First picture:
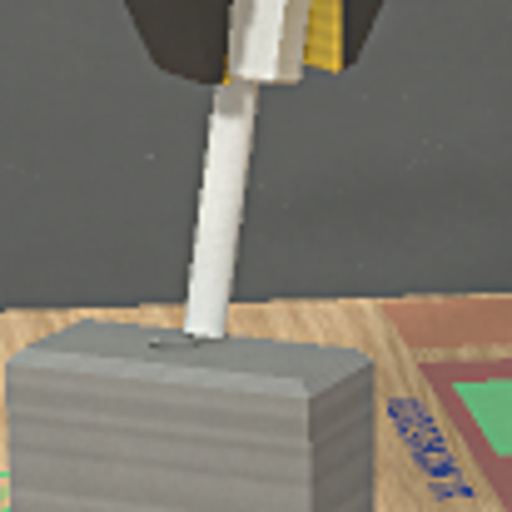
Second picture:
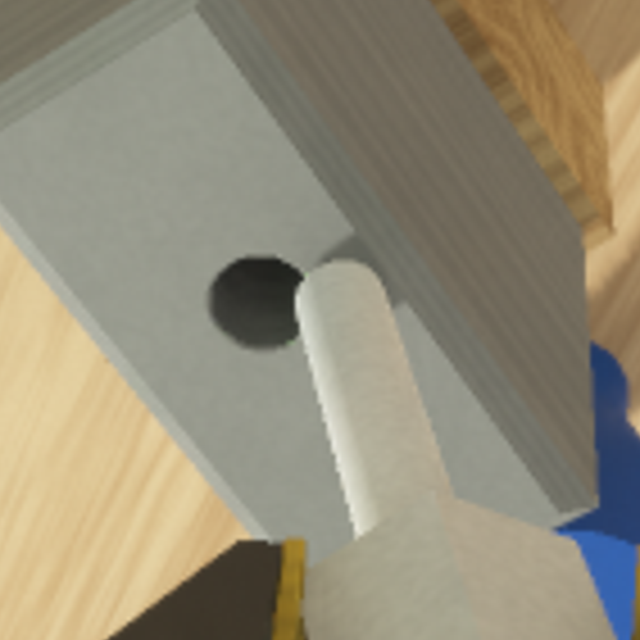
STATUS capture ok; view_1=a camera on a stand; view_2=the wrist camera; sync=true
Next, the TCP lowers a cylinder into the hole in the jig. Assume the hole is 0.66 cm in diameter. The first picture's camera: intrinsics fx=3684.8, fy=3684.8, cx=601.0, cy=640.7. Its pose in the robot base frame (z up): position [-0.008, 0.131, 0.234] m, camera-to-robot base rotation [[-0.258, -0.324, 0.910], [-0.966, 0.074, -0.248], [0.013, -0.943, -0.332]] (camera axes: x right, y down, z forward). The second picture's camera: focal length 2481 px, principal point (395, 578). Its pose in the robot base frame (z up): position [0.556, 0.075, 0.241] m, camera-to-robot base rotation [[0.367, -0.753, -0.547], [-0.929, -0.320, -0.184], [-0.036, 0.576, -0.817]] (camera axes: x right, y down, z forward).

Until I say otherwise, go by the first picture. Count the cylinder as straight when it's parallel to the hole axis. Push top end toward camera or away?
toward
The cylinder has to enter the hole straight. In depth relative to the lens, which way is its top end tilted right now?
Away from the lens
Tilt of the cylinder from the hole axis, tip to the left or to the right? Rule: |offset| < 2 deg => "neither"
left
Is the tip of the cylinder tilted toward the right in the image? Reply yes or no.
no
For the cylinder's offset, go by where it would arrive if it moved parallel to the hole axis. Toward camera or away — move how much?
3.1 mm toward the camera.
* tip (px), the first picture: (204, 333)
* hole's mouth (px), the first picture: (175, 344)
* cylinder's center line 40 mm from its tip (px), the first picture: (243, 43)
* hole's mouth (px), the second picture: (261, 303)
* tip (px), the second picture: (340, 301)
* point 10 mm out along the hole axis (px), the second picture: (248, 384)
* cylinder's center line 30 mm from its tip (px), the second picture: (419, 561)
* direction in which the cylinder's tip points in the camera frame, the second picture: [-0.16, -0.55, 0.82]
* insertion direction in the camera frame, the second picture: [0.04, -0.58, 0.82]
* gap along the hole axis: 0.7 mm
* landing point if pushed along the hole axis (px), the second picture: (340, 296)
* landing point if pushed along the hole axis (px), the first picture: (204, 338)
